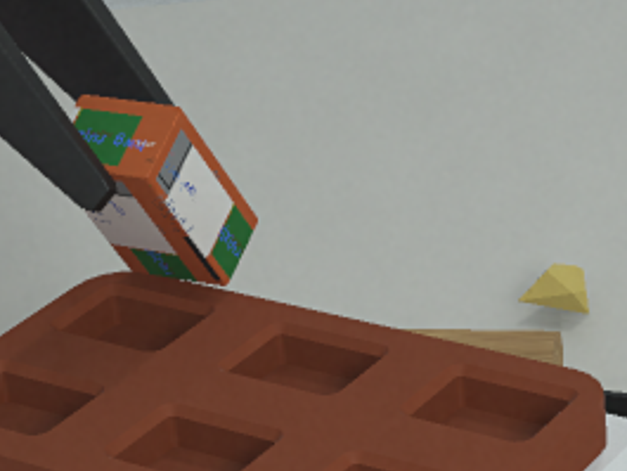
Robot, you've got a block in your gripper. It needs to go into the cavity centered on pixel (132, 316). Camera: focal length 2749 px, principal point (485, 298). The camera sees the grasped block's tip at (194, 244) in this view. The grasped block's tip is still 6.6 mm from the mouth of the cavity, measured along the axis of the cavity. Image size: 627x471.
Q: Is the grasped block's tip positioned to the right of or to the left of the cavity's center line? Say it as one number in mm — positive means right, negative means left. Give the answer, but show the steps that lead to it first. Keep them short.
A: Tip at (194, 244), cavity at (132, 316)
Gap along the axis ≈ 6.6 mm
Pushed straight in, it lands at (198, 270)
Its miss has a component of 72.4 px right
Scale that way ≈ 4.44 px/mm
Offset = 72.4 / 4.44 = 16.3 mm
Answer: 16.3
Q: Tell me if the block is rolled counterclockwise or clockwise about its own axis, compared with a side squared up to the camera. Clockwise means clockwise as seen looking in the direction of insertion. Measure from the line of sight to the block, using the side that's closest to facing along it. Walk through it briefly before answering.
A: Across its tip, its midline runs from (177, 279) to (211, 210)
Square to the camera, that would run from (160, 269) to (228, 220)
So it's rolled about 36° counterclockwise
Answer: counterclockwise
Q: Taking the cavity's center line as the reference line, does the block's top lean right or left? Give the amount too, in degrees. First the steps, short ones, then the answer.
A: Tip at (194, 244)
30 mm back along its center line: (138, 169)
If it were straight, that would be at (176, 125)
The difference has a component of 44.4 px left
At about 4.53 px/mm, that's 44.4 / 4.53 = 9.8 mm
Its top leans asin(9.8 / 30) = 19° that way, so its tip points right
Answer: 19 deg left
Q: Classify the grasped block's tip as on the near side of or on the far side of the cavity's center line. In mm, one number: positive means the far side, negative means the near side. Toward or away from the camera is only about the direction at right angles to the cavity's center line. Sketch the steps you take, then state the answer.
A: Tip at (194, 244), cavity at (132, 316)
Gap along the axis ≈ 6.6 mm
Pushed straight in, it lands at (198, 270)
Its miss has a component of 35.9 px to the far side
Scale that way ≈ 1.97 px/mm
Offset = 35.9 / 1.97 = 18.2 mm
Answer: 18.2
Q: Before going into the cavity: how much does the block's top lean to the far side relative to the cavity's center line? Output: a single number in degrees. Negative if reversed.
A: -25
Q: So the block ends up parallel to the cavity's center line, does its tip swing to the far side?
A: no
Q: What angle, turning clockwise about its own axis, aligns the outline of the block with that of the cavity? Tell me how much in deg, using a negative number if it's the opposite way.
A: 4
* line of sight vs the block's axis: 43 deg
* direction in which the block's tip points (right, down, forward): [0.33, 0.54, 0.78]
